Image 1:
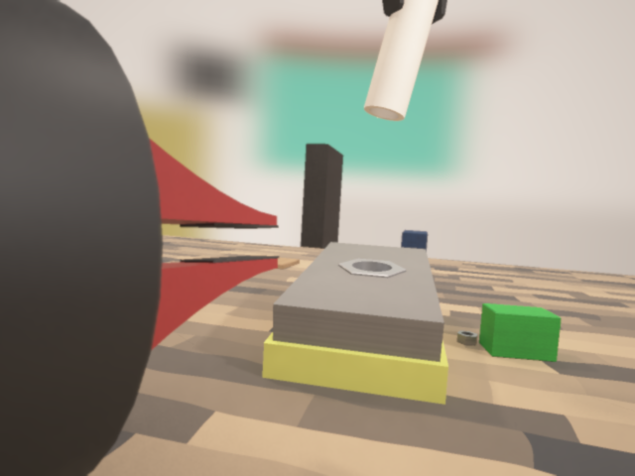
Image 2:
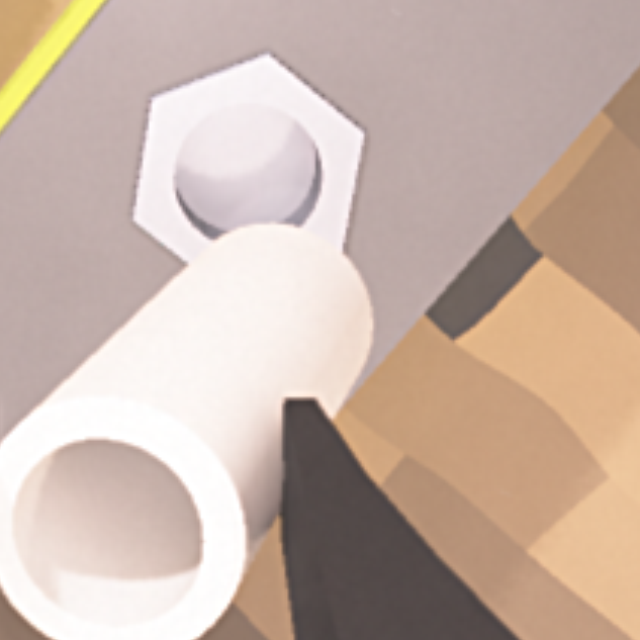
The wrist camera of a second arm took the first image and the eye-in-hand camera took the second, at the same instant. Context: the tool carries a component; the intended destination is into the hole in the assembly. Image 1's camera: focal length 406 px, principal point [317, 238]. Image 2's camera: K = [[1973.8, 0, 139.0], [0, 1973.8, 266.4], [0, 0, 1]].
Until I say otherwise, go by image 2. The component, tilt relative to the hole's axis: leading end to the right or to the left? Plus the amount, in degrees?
15 degrees right
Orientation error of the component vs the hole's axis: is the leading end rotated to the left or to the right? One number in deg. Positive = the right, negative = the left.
+15
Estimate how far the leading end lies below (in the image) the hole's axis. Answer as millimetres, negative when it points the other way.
+0.1
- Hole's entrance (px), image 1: [371, 266]
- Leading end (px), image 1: [383, 113]
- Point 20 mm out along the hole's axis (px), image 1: [374, 229]
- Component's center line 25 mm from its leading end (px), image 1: [397, 64]
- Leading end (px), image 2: [274, 320]
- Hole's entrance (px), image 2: [248, 177]
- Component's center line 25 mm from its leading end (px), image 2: [221, 387]
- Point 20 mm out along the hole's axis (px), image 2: [256, 205]
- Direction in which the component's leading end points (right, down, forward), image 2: [0.26, -0.23, 0.94]
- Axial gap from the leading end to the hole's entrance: 79.5 mm
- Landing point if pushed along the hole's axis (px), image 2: [237, 177]
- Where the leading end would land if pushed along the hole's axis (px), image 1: [374, 265]
